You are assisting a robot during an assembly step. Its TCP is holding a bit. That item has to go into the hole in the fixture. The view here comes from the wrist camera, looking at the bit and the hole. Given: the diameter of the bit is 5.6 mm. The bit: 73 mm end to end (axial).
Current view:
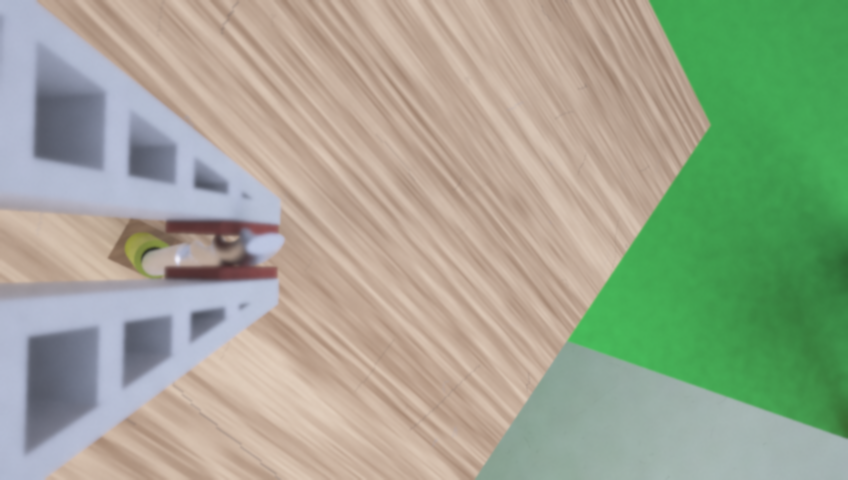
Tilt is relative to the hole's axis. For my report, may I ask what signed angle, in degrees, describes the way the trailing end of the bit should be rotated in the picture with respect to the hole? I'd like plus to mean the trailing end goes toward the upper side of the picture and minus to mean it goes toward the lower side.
-7°
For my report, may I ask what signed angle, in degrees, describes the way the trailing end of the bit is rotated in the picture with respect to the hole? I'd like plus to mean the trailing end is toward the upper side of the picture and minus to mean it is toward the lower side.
+7°
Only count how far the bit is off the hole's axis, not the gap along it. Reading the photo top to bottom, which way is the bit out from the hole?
Toward the bottom
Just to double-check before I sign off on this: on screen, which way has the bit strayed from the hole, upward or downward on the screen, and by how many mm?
Downward, 0.7 mm
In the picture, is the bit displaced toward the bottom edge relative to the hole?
Yes
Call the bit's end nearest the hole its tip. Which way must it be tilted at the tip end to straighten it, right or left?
right
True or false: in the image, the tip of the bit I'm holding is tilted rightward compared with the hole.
False
